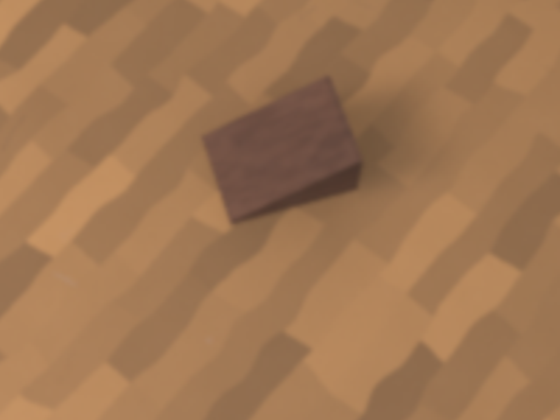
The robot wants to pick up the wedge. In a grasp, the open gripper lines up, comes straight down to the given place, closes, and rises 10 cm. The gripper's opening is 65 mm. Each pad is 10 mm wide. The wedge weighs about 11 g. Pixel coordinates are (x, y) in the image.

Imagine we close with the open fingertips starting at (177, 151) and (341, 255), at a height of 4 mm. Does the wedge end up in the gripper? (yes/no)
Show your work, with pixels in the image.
Way in: clear.
The fingers overlap it by 7 mm from their tips.
They meet a corner or a slope.
That's too steep for friction to hold.
Answer: no
